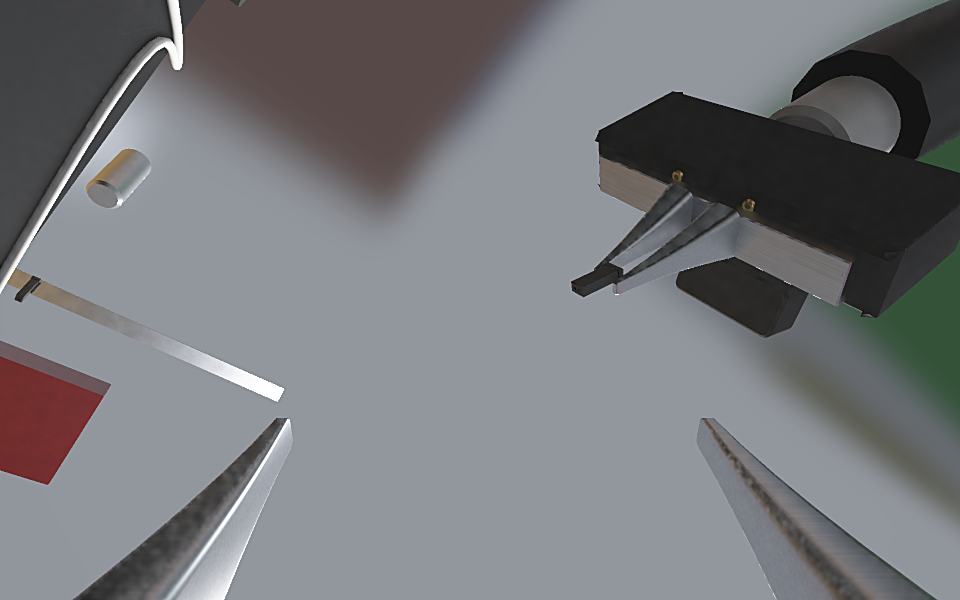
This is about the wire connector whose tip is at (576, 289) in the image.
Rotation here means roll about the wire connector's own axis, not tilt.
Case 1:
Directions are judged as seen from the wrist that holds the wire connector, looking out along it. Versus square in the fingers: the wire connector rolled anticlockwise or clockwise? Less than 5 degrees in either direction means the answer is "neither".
clockwise
